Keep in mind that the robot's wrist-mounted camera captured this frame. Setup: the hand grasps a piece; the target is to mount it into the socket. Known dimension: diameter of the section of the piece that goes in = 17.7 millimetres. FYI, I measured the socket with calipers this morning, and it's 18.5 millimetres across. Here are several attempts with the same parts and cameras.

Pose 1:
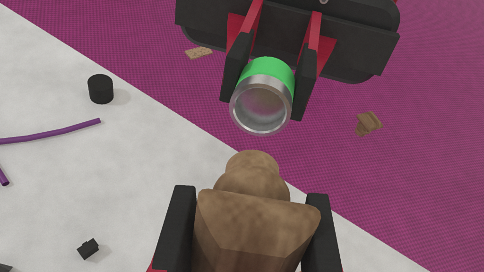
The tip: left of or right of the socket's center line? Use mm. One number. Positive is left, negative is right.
-3
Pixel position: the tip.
(252, 168)
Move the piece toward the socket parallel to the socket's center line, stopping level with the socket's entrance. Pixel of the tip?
(260, 134)

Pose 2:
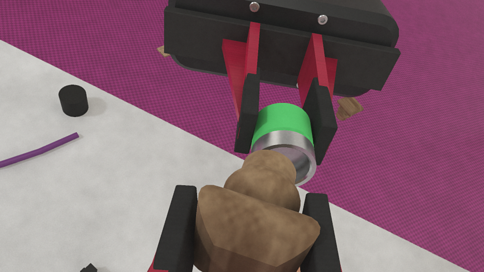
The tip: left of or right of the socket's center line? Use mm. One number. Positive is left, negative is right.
+4
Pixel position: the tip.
(269, 168)
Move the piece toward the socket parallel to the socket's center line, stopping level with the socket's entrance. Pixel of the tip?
(269, 160)

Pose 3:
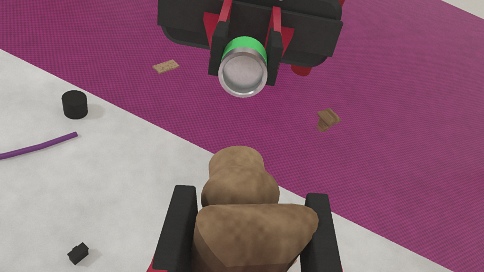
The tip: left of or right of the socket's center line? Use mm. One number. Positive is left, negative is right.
-1
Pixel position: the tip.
(235, 162)
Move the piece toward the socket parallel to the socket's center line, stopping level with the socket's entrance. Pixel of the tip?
(243, 87)

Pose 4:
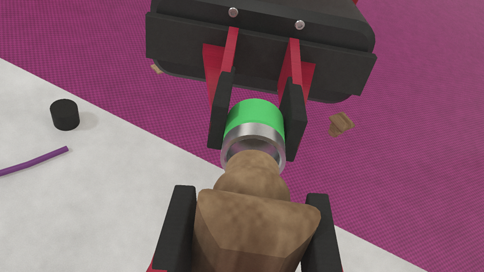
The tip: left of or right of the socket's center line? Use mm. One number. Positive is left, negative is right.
0
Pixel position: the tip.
(252, 168)
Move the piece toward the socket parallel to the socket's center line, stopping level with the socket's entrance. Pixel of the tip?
(252, 160)

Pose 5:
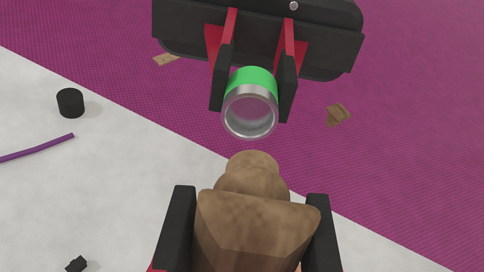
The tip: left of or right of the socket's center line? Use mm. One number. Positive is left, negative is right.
-2
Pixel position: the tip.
(252, 168)
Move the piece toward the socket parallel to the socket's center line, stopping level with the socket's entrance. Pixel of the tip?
(254, 125)

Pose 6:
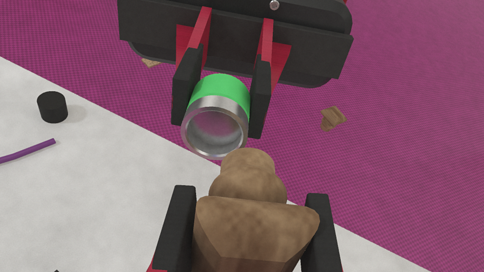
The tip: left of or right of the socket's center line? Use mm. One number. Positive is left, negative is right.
-12
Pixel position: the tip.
(247, 165)
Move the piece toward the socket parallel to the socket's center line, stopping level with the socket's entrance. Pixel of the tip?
(248, 152)

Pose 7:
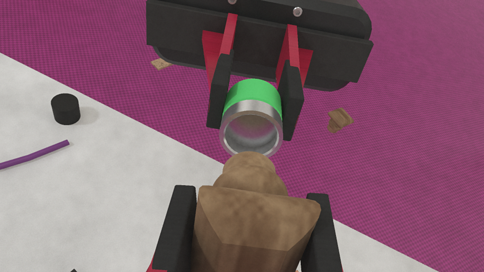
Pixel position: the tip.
(249, 171)
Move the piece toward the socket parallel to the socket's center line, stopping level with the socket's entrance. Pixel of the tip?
(250, 149)

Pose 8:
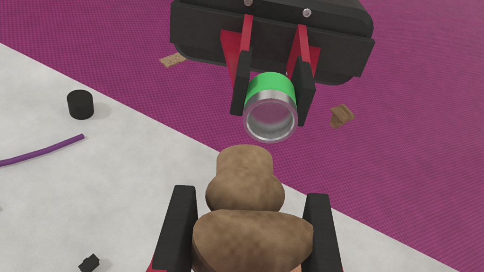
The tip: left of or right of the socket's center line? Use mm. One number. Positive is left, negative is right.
+9
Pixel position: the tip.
(244, 157)
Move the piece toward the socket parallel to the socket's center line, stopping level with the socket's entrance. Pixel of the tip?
(248, 104)
